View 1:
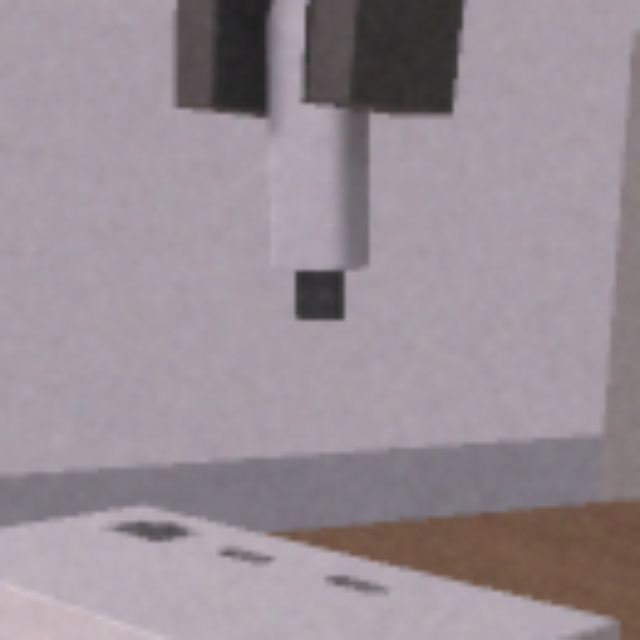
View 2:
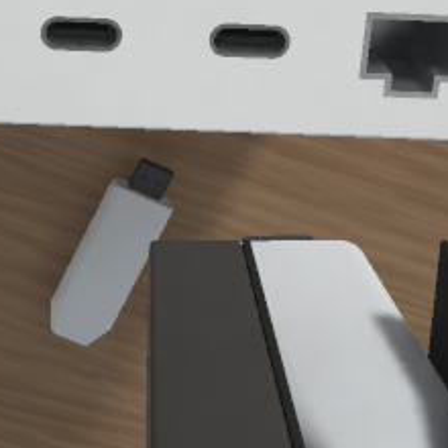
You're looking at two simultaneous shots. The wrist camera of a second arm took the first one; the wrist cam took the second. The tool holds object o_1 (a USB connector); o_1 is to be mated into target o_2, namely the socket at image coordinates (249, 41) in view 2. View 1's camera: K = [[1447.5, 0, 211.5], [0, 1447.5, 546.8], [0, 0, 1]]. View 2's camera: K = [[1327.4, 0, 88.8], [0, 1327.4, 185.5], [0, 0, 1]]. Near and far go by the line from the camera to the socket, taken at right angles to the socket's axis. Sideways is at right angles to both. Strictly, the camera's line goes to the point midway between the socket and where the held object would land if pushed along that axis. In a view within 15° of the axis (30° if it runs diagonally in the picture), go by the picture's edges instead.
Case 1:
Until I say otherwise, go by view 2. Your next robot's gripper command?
Roll the USB connector 3° clockwise, as seen from its rear end. Shift the USB connector 6.1 mm right and 12.0 mm to the near side. Then guide it straight in.
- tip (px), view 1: (319, 319)
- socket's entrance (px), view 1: (245, 556)
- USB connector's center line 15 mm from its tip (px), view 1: (318, 209)
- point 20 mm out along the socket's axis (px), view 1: (248, 413)
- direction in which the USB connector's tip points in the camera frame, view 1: [0.03, 0.97, 0.24]
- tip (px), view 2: (277, 246)
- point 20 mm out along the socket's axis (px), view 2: (273, 88)
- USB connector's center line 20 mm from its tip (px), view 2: (314, 327)
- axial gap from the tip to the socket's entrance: 32.1 mm
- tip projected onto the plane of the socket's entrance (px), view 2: (239, 144)
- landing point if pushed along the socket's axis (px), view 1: (313, 542)
